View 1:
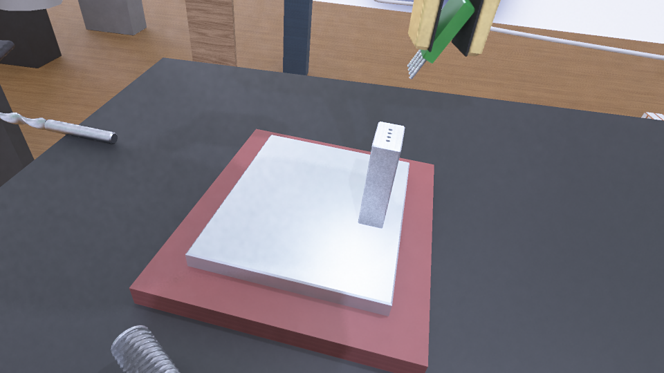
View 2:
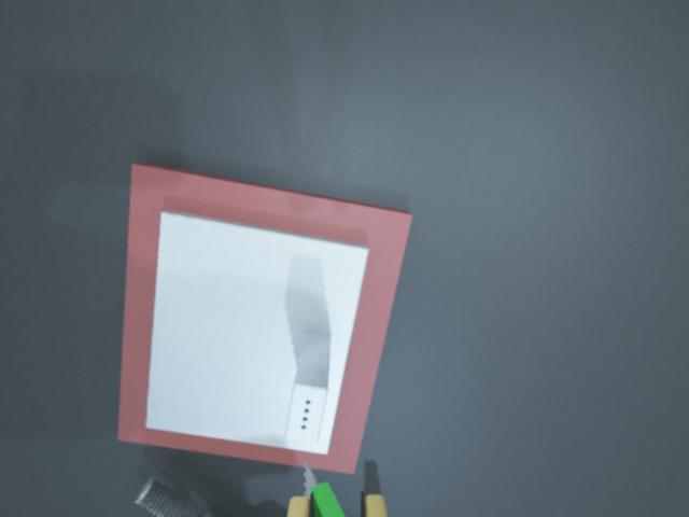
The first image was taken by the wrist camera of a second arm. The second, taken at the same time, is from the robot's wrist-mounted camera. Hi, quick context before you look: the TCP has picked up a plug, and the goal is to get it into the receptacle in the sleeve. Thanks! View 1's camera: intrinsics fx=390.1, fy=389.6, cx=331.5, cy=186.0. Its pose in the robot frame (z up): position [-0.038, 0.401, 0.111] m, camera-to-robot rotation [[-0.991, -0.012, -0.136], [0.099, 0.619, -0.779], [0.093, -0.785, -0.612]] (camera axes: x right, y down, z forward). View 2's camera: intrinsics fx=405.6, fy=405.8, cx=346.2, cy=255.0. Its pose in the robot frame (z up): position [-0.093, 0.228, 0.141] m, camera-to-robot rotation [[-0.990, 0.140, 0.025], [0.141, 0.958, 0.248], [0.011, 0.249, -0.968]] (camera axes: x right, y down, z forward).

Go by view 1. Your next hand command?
Swing the plug's back end 25° left, pivoting on its tip. Twist it 10° clockwise, as seen from its back end. Move the plug 2 mm left. Then push it straight in.

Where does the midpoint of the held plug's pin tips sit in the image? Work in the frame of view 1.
(409, 72)

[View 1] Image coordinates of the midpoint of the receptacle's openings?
(389, 135)

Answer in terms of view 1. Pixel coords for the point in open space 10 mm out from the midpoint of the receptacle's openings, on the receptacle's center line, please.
(395, 107)

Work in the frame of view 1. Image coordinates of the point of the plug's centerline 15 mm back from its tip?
(443, 28)

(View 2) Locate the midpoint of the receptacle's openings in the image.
(305, 415)

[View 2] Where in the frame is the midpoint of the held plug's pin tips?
(306, 478)

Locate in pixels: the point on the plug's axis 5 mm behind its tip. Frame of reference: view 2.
(315, 497)

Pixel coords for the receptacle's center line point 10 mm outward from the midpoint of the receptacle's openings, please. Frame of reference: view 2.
(302, 441)

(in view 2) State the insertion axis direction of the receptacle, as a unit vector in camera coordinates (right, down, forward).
[-0.01, -0.25, 0.97]

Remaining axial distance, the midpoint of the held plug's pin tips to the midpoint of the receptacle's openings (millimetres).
21 mm

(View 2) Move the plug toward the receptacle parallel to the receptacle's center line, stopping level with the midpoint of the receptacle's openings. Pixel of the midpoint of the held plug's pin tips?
(313, 414)

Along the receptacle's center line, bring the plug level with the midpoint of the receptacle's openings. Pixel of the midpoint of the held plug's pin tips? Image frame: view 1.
(395, 135)
